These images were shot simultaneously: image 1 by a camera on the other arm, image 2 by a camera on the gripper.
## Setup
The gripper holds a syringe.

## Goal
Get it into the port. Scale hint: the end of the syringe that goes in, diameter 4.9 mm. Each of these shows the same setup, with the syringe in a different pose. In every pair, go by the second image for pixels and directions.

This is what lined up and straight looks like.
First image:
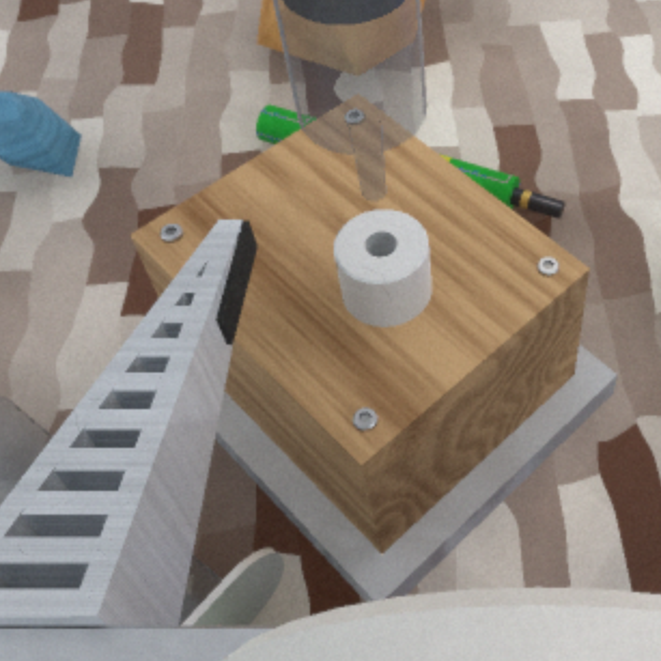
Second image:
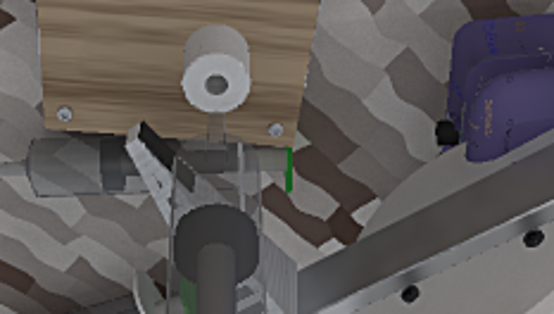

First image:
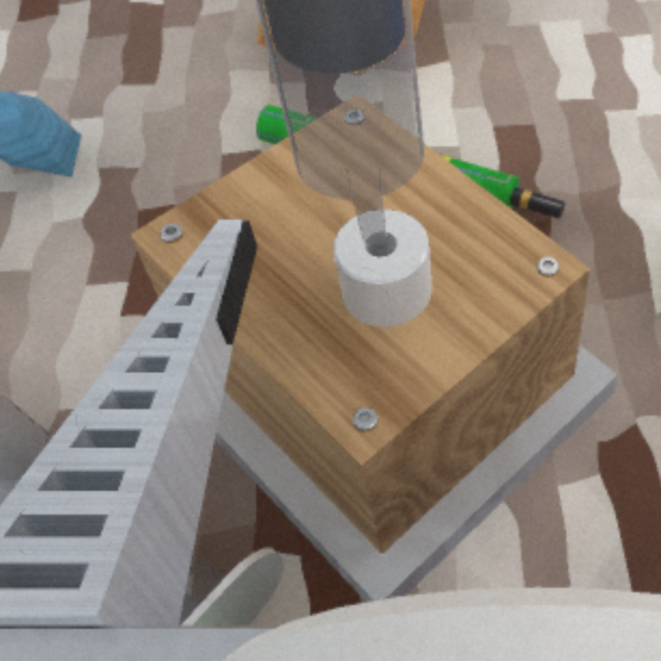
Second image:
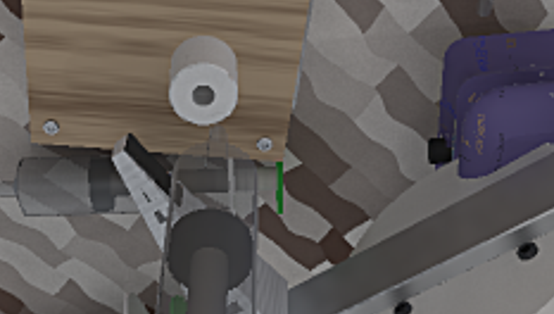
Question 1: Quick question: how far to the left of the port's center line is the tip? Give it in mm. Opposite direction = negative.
-3.4
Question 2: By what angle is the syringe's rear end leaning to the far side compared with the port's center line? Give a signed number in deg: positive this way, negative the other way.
-1
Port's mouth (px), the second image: (203, 95)

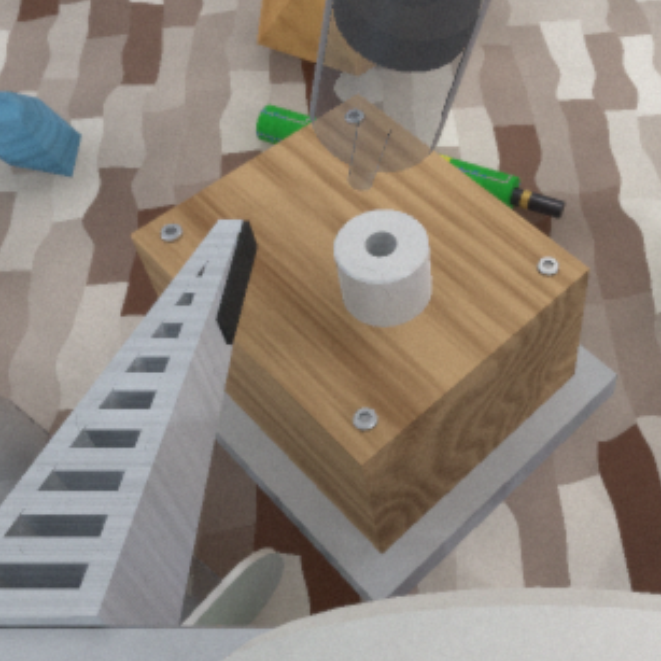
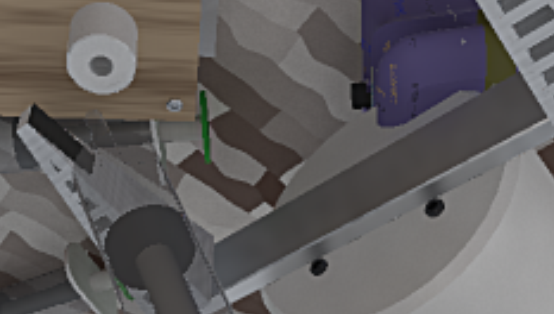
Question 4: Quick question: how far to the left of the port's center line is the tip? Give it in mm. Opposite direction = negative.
0.8
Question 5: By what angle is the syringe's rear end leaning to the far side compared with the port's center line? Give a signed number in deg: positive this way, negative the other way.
-4
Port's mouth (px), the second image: (101, 66)

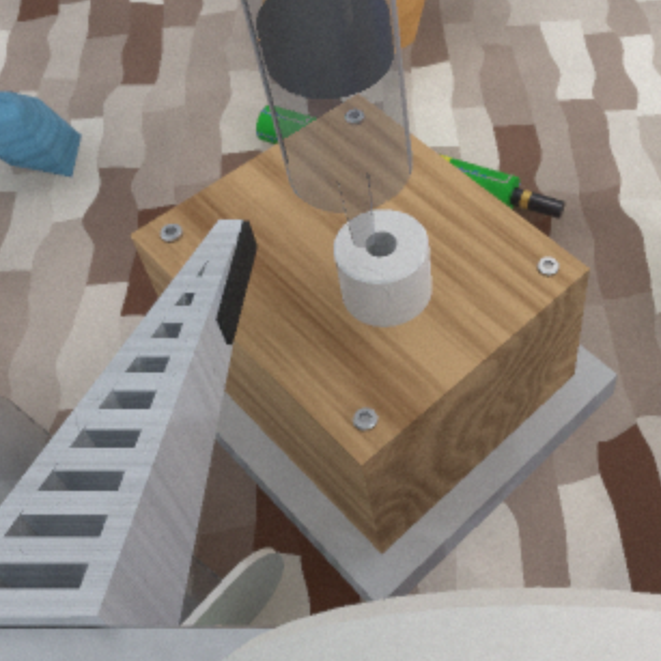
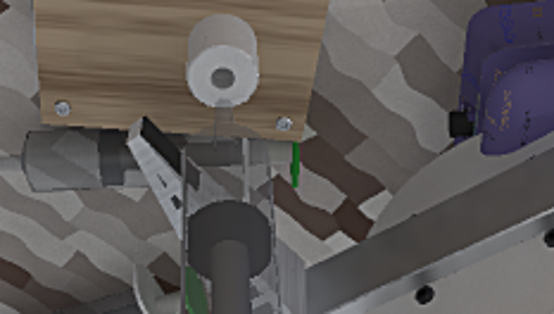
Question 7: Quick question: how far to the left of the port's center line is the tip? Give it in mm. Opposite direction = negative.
0.0
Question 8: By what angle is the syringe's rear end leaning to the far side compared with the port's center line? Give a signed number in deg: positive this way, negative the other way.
2
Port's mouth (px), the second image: (222, 78)

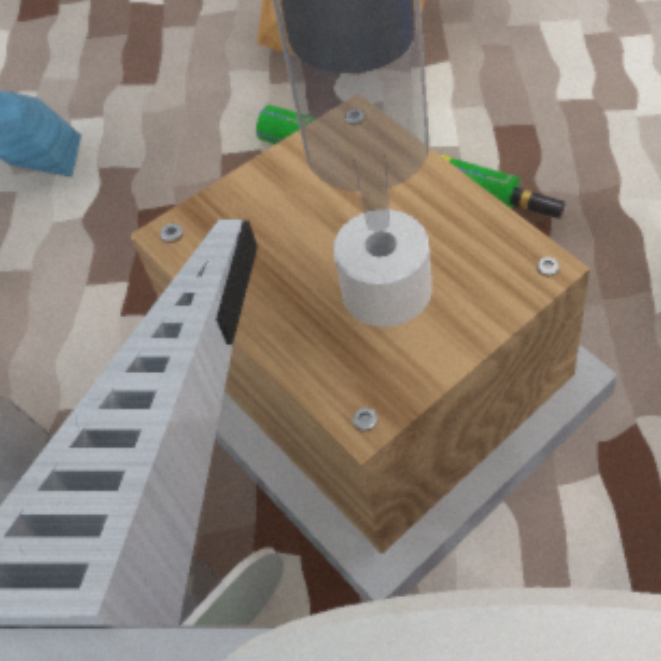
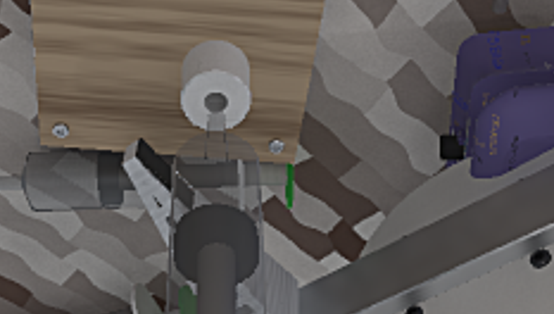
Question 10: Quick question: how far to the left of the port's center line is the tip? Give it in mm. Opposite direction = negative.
-0.1
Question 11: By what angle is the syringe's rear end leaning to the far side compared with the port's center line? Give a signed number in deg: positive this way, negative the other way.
0
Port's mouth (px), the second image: (215, 102)
